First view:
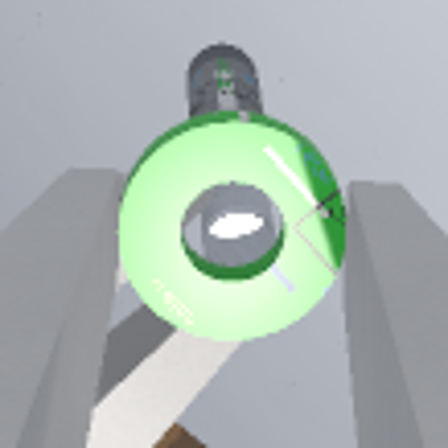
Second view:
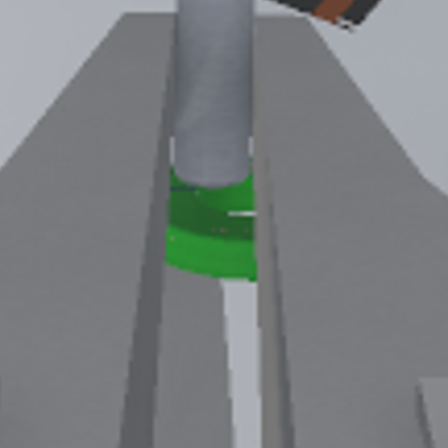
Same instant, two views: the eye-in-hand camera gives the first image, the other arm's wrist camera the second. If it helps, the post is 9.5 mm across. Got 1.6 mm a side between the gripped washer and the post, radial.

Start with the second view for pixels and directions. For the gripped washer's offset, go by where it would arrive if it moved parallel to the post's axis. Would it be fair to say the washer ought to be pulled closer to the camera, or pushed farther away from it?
pulled
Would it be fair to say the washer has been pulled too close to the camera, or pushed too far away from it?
pushed
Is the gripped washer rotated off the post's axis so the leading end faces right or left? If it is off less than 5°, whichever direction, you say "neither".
neither
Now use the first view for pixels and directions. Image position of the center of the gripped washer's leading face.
(231, 217)
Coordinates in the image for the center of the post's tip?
(239, 244)
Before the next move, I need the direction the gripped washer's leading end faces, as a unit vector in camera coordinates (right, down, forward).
[-0.03, -0.16, 0.99]
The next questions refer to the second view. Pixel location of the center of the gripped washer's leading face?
(247, 194)
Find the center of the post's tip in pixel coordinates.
(212, 175)
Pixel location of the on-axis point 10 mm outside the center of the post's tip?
(210, 254)
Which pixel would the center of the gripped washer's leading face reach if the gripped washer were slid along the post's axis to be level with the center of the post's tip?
(247, 169)
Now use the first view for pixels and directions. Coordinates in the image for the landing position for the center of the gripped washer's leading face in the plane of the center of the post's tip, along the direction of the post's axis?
(230, 208)
